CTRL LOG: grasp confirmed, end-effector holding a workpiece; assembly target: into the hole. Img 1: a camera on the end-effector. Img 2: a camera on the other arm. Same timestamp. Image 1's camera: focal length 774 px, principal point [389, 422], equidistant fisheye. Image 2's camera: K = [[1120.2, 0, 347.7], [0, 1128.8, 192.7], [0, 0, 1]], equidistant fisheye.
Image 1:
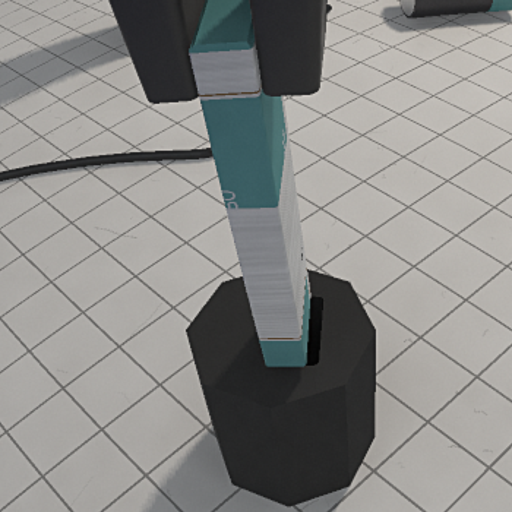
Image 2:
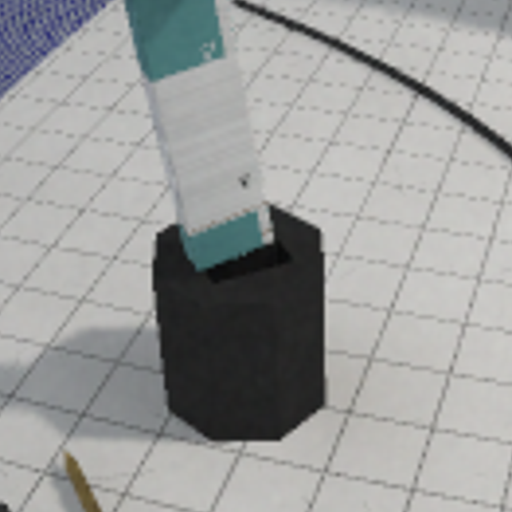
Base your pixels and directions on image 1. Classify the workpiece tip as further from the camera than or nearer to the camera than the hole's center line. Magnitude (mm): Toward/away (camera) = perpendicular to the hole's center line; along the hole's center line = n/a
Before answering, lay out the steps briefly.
Image 1: lower end at [289, 330], hole at [299, 329]
Image 2: lower end at [230, 248], hole at [246, 261]
Let g be the gap along the axis, d the offset away from image 1's camera, and s the offset to the right in image 1
s ≈ -2.6 mm
In image 1 it looks 0.2 mm out along the axis: 0.67 g + 0.74 d + 0.01 s = 0.2
In image 2 it looks -3.8 mm across the axis (right is positive): 0.87 d + 0.5 s = -3.8
Solving: g = 3.5 mm, d = -2.9 mm
Answer: Nearer, 2.9 mm
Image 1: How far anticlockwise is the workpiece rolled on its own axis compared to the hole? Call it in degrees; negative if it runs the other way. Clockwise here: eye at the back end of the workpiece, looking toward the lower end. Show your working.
Across its lower end, its midline runs from [272, 330] to [305, 329]
Matched to the hole, that would run from [272, 330] to [305, 329]
So it's rolled about 0°
Answer: 0
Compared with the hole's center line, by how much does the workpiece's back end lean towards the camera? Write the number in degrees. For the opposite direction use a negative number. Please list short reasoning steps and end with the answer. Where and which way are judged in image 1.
If it were straight, the workpiece would be seen about 42° from end-on
It's seen about 35° from end-on
Its back end leans 42 - 35 = 7° nearer to the camera, so its lower end points further from the camera
Answer: 7
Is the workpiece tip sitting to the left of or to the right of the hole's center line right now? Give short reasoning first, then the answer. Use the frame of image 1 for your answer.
Lower end at [289, 330], hole at [299, 329]
Gap along the axis ≈ 3.5 mm
Pushed straight in, it lands at [290, 339]
Its miss has a component of 10.7 px to the left
Scale that way ≈ 4.06 px/mm
Offset = 10.7 / 4.06 = 2.6 mm
Answer: Left
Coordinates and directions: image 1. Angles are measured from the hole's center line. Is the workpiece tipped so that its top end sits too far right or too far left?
left
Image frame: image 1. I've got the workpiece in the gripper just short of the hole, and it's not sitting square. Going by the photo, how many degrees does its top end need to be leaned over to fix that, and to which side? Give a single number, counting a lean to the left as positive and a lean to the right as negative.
-2°
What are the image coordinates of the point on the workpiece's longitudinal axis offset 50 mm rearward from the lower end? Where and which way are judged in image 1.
[261, 184]
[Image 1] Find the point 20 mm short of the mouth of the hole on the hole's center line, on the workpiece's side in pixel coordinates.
[294, 271]
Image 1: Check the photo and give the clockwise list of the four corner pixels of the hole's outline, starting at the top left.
[282, 296], [323, 296], [318, 365], [274, 365]
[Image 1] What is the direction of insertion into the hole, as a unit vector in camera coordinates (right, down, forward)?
[-0.02, 0.57, 0.82]
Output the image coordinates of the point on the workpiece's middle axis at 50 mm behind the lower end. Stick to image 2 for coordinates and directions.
[192, 77]
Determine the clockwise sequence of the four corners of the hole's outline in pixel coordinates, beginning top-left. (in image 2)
[197, 261], [278, 239], [294, 260], [212, 284]
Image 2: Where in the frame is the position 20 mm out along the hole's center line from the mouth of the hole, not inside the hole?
[242, 195]
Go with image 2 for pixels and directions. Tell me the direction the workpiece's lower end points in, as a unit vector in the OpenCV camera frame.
[0.12, 0.81, 0.57]
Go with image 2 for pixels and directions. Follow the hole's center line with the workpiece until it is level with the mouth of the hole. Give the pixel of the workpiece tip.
[231, 260]
